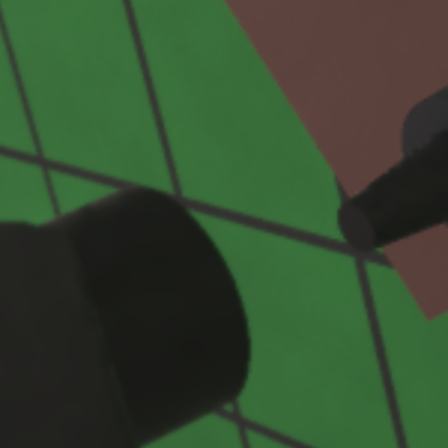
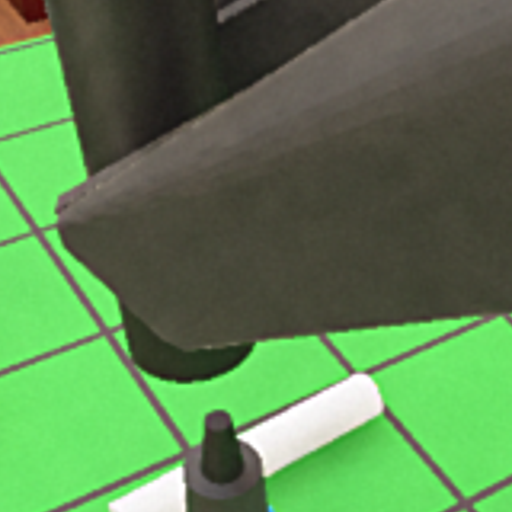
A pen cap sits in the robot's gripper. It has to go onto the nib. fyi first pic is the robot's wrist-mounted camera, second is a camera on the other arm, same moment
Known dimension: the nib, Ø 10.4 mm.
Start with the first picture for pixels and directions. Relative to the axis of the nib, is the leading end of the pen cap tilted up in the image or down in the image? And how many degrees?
4 degrees down
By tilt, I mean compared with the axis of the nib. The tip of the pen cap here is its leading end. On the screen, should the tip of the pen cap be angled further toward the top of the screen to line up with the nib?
Yes
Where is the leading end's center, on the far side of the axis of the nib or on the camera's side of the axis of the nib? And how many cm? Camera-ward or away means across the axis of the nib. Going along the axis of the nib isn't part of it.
0.04 cm to the far side
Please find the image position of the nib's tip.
(355, 228)
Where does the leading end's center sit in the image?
(177, 294)
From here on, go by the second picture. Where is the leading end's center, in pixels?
(193, 340)
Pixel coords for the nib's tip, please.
(217, 419)
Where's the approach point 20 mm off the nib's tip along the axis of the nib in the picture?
(203, 286)
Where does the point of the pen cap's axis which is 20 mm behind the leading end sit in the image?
(164, 178)
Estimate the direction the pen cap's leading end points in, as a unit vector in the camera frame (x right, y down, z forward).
[-0.01, 0.71, 0.71]
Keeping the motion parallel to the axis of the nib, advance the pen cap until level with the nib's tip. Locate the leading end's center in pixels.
(202, 416)
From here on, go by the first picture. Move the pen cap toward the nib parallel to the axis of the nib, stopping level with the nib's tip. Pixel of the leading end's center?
(337, 205)
